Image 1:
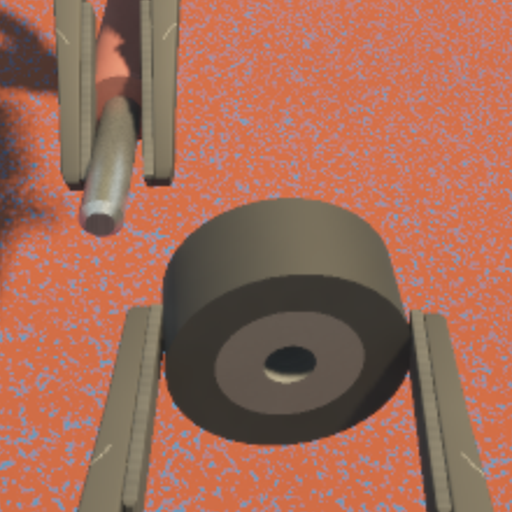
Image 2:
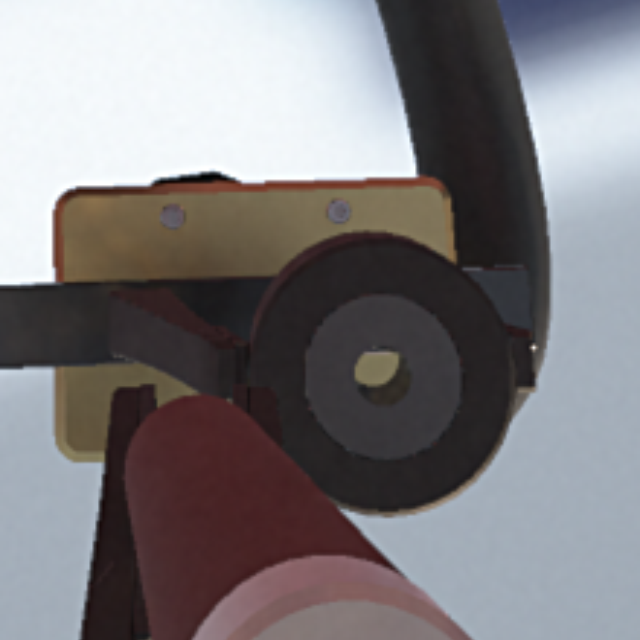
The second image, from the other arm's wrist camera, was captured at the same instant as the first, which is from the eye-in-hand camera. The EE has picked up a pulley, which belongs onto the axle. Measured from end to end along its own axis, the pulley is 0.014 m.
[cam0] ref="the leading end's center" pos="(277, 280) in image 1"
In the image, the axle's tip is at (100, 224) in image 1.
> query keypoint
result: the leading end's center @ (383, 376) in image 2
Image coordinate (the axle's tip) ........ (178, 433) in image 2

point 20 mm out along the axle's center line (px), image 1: (79, 330)
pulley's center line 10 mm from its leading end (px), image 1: (286, 338)
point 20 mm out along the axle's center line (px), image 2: (168, 413)
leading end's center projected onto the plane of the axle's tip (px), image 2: (392, 380)
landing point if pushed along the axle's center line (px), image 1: (276, 252)

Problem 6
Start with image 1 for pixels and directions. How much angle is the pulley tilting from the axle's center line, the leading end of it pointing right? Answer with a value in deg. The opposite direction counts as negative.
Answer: -7

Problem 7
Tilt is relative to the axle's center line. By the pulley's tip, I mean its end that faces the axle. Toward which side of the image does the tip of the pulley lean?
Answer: Left

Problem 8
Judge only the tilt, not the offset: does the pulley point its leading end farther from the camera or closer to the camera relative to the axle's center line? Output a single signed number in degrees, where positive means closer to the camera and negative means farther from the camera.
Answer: 4

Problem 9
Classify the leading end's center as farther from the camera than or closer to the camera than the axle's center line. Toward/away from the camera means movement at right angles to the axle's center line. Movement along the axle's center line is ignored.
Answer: farther

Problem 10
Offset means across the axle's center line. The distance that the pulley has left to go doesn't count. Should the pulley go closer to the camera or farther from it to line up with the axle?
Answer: Closer
